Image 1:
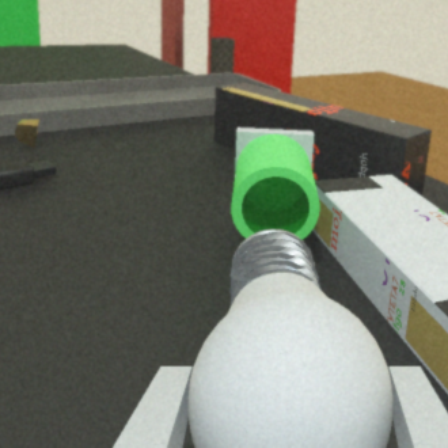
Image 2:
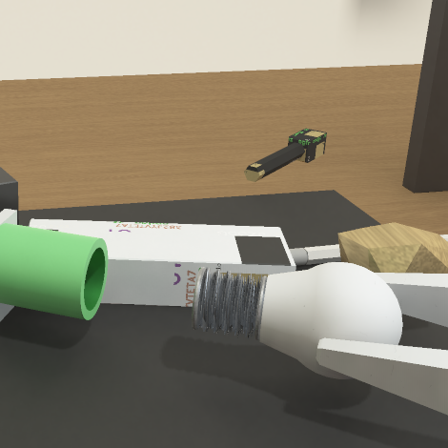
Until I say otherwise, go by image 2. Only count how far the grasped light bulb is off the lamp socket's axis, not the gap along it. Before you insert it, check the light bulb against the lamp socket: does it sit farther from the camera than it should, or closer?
Closer
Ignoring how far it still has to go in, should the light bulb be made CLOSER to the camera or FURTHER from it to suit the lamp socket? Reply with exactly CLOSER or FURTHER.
FURTHER
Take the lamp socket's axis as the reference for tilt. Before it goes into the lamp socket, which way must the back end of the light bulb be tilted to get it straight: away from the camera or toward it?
The back end must be tilted 3° toward the camera.
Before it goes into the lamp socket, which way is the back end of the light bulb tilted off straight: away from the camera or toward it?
The back end is tilted 3° away from the camera.
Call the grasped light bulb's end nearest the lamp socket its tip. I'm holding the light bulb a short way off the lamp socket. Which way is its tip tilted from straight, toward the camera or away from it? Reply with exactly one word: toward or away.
toward
